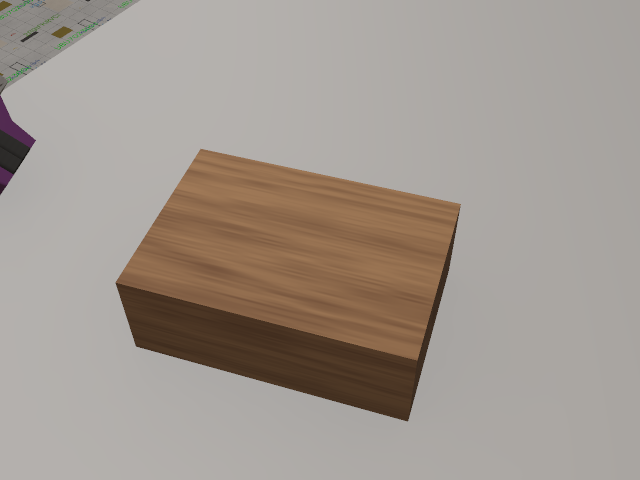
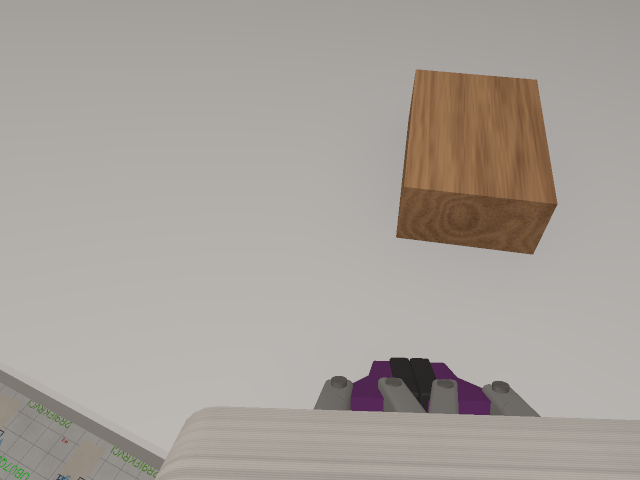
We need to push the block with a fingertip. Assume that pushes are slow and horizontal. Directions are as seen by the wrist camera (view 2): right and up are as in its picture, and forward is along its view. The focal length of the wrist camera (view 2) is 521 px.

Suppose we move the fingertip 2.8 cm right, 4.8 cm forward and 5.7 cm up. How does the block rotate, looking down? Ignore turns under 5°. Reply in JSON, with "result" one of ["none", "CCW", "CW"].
{"result": "none"}
